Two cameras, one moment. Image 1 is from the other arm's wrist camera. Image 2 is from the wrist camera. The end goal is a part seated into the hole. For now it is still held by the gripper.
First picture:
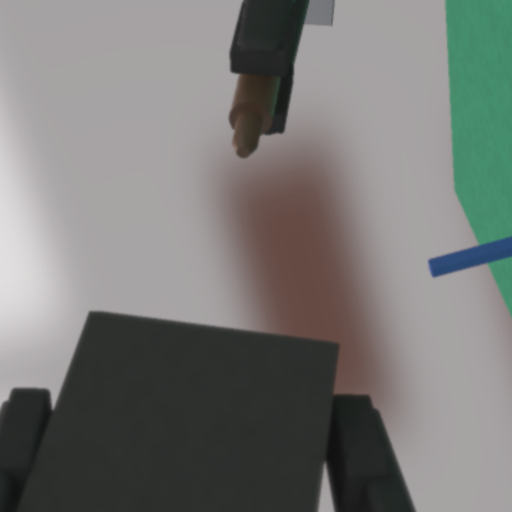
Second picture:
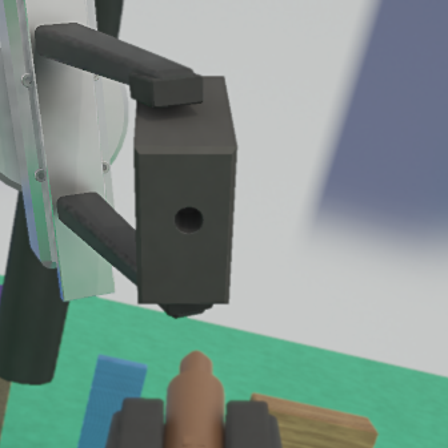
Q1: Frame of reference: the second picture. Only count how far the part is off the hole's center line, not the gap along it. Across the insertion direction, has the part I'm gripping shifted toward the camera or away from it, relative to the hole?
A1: It has shifted toward the camera.
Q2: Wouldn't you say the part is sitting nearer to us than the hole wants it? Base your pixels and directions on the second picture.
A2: Yes
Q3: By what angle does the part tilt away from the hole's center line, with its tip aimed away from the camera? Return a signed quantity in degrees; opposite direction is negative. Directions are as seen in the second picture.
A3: 1
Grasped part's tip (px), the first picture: (243, 152)
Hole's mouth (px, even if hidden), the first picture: (197, 362)
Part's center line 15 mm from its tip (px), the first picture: (253, 105)
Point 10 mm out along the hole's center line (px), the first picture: (208, 318)
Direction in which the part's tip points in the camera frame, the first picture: [-0.19, 0.83, -0.52]
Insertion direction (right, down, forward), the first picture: [-0.21, 0.81, -0.55]
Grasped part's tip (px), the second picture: (196, 357)
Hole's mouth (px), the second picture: (188, 220)
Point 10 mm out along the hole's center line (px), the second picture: (190, 241)
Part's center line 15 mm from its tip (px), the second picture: (195, 411)
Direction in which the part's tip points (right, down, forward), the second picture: [0.02, -0.60, 0.80]
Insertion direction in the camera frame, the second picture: [-0.03, -0.61, 0.79]
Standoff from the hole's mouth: 54.8 mm
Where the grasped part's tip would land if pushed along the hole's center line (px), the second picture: (188, 215)
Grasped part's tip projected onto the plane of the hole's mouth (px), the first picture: (189, 361)
